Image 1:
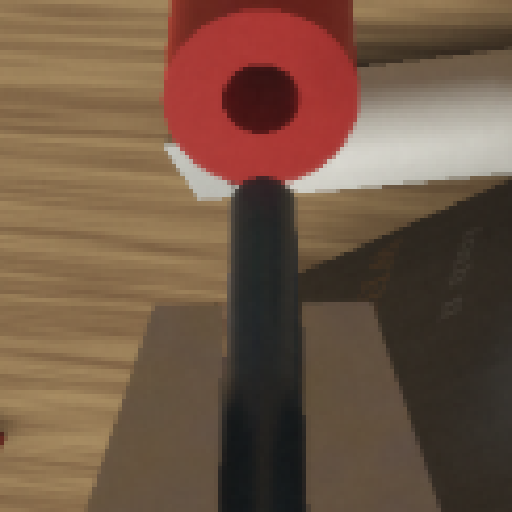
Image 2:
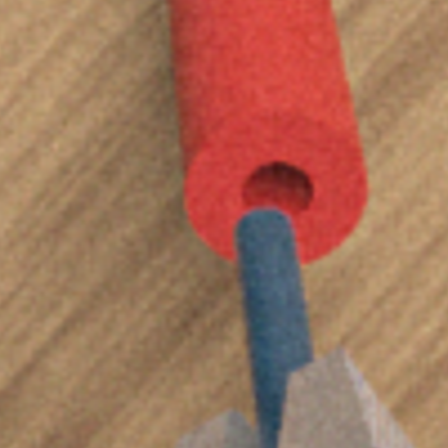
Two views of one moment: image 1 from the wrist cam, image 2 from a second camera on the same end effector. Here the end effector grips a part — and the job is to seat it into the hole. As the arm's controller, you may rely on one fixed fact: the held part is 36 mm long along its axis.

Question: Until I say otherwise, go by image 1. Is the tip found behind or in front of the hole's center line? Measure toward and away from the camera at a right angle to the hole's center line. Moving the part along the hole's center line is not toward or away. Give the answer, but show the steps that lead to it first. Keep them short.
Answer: Image 1: tip at [262, 206], hole at [261, 99]
Image 2: tip at [263, 233], hole at [277, 192]
Let g be the gap along the axis, d the offset away from image 1's camera, and s the offset to the right in image 1
s ≈ 0.1 mm
In image 1 it looks 6.8 mm out along the axis: 0.47 g + 0.88 d = 6.8
In image 2 it looks 2.7 mm out along the axis: 0.53 g - 0.76 d + 0.36 s = 2.7
Solving: g = 9.1 mm, d = 2.9 mm
Final answer: Behind

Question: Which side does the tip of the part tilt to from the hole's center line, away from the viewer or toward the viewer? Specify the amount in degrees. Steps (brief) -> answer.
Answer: If it were straight, the part would be seen about 31° from end-on
It's seen about 31° from end-on
Its tail end leans 31 - 31 = 0°
Final answer: 0 degrees
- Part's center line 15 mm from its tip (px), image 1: [262, 338]
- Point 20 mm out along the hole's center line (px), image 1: [260, 259]
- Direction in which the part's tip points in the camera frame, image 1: [-0.02, -0.30, 0.95]
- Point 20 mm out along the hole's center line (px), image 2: [301, 351]
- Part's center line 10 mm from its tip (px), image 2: [275, 315]
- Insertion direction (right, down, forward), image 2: [-0.09, -0.58, 0.81]
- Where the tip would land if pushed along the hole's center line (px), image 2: [254, 166]
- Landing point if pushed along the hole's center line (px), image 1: [262, 136]
